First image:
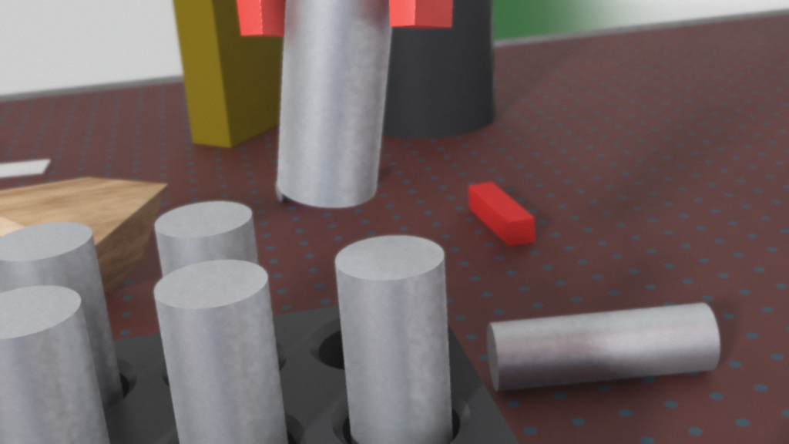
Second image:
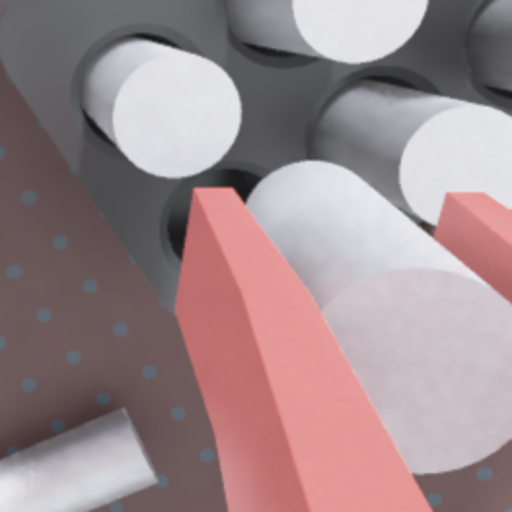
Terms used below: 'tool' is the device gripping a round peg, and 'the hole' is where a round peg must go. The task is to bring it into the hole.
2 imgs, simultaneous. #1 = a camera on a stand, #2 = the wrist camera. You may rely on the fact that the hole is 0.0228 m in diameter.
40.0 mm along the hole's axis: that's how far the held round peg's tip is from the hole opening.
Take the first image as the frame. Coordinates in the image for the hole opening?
(368, 339)
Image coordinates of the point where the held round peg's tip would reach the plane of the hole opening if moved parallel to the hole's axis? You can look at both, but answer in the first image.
(343, 361)
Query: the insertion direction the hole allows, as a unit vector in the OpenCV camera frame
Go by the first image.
[0.06, 0.92, 0.38]
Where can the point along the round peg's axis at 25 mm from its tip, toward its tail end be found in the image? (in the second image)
(339, 265)
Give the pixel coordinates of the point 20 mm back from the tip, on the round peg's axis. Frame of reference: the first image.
(333, 89)
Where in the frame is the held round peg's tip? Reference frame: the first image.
(327, 185)
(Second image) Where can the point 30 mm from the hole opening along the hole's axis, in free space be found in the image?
(275, 271)
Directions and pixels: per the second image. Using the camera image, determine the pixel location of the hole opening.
(229, 227)
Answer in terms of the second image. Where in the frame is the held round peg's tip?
(310, 224)
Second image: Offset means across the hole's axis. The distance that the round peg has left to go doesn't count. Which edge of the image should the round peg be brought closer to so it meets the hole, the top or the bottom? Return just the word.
bottom
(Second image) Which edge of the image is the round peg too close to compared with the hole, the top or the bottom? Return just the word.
top
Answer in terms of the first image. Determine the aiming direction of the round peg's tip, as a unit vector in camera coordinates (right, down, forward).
[-0.10, 0.89, 0.45]
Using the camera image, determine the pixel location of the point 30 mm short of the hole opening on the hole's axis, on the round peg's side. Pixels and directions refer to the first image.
(358, 214)
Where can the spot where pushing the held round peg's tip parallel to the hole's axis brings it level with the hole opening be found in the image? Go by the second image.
(240, 175)
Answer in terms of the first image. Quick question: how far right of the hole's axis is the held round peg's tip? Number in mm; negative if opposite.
-6
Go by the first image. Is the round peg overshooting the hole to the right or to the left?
left
